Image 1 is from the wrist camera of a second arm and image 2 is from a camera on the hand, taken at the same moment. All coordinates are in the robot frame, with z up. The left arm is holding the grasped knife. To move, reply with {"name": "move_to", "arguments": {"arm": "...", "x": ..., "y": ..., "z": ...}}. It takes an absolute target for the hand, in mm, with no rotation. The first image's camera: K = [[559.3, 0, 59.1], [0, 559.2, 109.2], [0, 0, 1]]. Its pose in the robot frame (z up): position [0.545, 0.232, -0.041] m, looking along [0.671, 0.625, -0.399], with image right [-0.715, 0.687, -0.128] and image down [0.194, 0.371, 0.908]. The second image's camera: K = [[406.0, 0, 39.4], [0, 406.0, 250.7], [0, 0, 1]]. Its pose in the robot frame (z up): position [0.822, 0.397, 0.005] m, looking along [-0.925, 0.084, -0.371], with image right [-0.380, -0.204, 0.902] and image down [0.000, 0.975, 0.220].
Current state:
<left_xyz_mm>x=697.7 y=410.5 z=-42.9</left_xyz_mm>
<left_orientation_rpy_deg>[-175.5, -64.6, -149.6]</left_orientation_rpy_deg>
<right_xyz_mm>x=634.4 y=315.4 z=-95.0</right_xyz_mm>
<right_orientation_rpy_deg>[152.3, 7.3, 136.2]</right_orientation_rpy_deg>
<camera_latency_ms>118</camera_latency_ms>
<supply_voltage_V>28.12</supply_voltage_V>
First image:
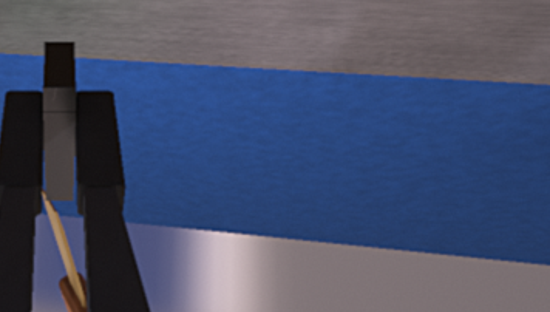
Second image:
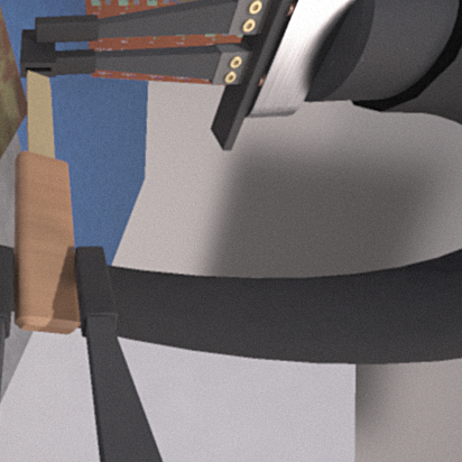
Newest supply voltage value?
28.12 V
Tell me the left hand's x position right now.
697.7 mm
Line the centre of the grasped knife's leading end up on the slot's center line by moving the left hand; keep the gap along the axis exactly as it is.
{"name": "move_to", "arguments": {"arm": "left", "x": 695.6, "y": 412.6, "z": -43.4}}
